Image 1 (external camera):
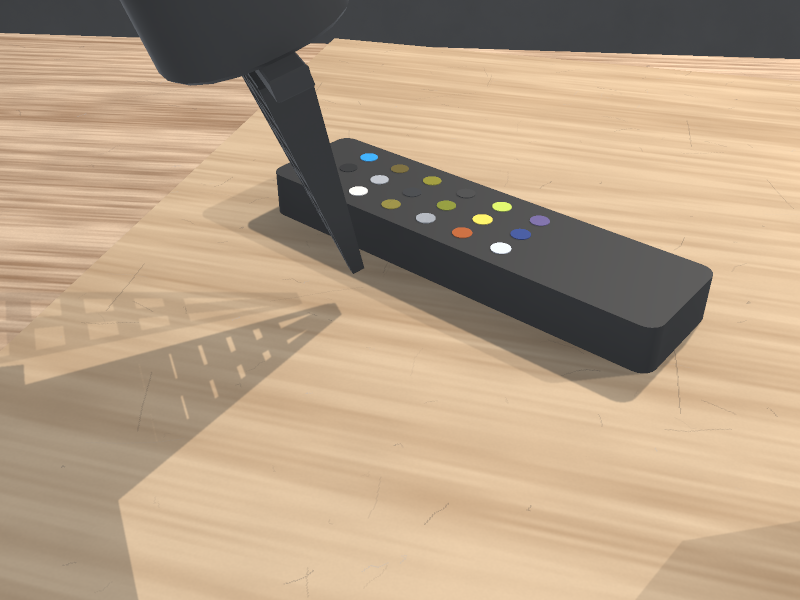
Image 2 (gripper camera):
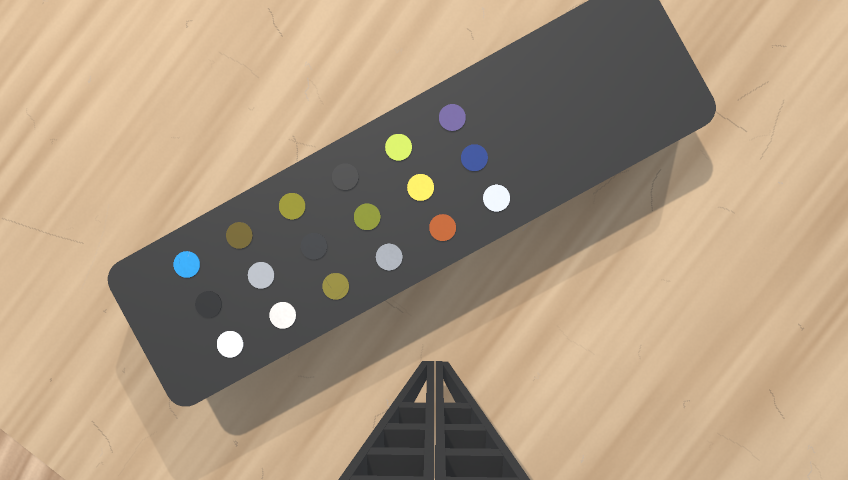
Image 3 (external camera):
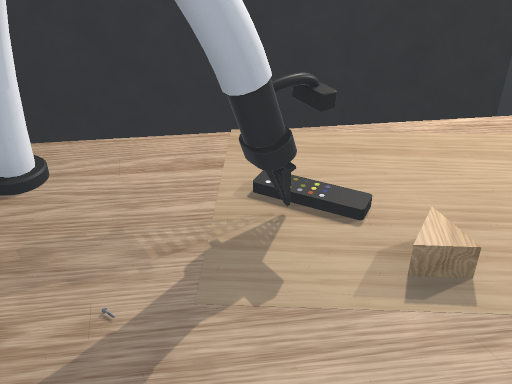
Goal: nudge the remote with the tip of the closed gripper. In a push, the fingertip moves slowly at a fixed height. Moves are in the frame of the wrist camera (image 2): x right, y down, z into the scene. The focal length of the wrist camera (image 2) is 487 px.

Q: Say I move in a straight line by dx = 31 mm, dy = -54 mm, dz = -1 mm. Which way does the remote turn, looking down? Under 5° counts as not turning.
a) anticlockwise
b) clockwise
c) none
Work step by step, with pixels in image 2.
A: The push goes from (434, 368) to (550, 169).
In image 2, it goes mostly up.
The center of mass is at (409, 197).
The push's line passes right of the center of mass.
Pushing up, right of the center of mass, turns it counterclockwise.
Answer: a
